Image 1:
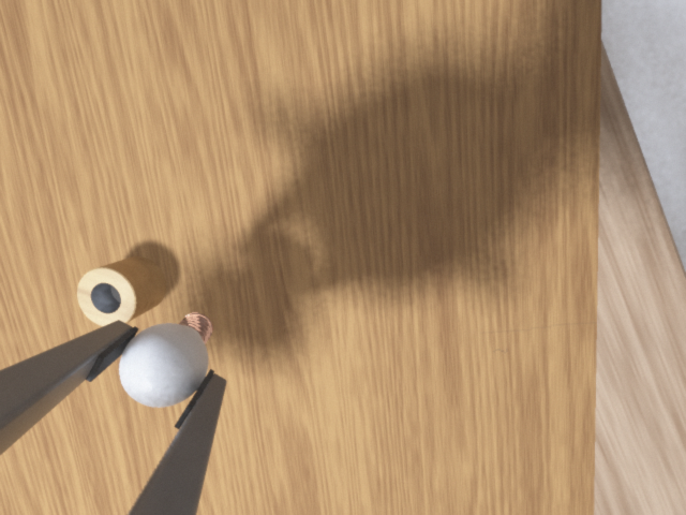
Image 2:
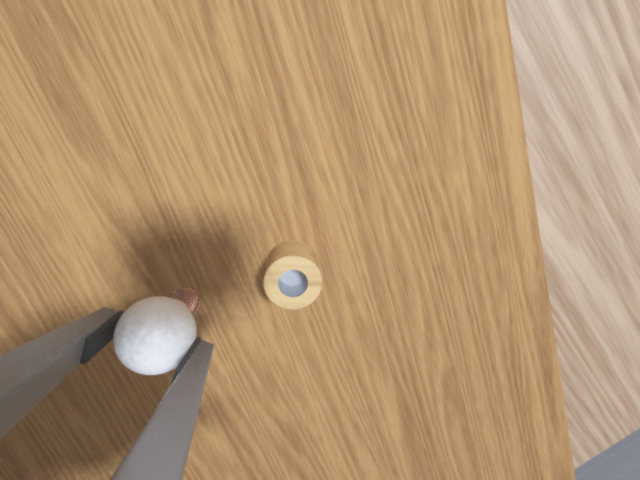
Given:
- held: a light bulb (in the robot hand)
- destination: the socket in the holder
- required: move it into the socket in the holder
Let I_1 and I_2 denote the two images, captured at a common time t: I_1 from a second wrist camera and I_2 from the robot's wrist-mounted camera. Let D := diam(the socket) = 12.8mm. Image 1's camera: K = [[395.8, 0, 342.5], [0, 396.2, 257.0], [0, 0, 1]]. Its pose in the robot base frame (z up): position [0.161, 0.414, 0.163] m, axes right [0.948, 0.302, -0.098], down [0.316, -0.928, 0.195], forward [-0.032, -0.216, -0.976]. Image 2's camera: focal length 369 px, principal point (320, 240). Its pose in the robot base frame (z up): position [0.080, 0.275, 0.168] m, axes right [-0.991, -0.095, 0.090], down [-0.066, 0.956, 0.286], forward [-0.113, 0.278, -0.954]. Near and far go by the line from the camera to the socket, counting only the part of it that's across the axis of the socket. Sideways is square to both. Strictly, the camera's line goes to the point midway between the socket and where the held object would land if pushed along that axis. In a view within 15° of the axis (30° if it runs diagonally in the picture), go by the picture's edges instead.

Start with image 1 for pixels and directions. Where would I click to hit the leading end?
(197, 327)
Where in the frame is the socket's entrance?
(105, 298)
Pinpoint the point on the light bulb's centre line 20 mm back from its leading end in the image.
(174, 353)
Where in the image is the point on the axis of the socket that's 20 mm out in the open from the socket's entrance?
(66, 315)
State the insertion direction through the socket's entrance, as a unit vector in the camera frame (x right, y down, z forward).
[0.10, -0.19, 0.98]
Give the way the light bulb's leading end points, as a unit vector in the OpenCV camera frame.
[0.01, -0.25, 0.97]
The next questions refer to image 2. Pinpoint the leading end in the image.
(186, 300)
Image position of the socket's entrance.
(293, 283)
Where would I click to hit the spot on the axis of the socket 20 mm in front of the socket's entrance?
(294, 305)
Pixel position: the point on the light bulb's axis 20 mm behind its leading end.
(165, 324)
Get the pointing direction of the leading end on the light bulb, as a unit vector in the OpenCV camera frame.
[0.01, -0.25, 0.97]
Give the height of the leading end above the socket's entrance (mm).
8.7 mm
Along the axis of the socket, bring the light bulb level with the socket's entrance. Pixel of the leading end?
(191, 291)
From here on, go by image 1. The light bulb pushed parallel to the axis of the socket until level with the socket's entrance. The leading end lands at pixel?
(208, 318)
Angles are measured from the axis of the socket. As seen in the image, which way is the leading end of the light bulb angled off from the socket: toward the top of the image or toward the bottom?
top
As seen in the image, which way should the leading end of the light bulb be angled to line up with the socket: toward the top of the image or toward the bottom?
bottom
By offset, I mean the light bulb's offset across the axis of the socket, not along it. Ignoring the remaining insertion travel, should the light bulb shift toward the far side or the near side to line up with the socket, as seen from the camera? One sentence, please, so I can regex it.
It should shift toward the far side.
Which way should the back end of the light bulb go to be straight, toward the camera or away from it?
Away from the camera, by 3°.
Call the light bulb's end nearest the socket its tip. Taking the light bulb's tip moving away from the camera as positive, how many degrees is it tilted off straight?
3°
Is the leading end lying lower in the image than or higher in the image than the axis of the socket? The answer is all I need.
Lower
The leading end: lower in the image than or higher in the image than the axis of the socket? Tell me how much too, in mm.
Lower, 26.7 mm
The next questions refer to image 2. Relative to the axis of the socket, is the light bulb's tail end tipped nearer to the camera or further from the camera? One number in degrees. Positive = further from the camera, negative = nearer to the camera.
0
